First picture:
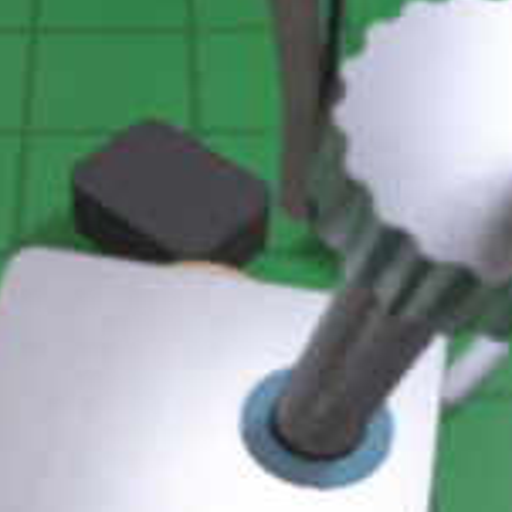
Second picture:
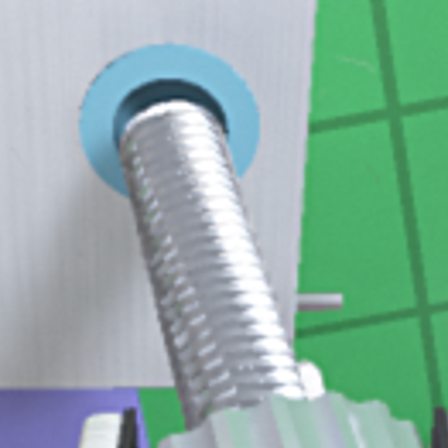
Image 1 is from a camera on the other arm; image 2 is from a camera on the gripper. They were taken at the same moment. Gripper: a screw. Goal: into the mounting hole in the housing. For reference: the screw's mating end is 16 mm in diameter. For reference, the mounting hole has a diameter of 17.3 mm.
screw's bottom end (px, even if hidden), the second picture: [170, 141]
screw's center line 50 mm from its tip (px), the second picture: [243, 400]

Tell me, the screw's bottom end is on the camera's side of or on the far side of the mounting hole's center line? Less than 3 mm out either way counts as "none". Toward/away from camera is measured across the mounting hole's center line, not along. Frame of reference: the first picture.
none
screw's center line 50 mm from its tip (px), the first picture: [419, 262]

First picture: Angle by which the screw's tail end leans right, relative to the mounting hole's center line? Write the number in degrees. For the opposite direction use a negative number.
11

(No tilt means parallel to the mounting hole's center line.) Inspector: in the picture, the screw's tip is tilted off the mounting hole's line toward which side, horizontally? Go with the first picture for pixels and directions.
Left
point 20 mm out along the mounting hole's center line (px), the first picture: [331, 345]

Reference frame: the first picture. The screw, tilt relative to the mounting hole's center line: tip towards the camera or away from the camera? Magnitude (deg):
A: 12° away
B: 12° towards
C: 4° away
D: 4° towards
A
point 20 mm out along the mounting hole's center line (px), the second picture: [170, 199]
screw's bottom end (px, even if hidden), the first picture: [318, 414]
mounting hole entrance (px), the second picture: [170, 130]
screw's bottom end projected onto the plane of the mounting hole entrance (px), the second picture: [170, 133]
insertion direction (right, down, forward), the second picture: [-0.09, -0.58, 0.81]
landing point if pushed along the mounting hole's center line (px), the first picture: [316, 424]
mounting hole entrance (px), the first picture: [316, 422]

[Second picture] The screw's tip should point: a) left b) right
b

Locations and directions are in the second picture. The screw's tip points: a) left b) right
a
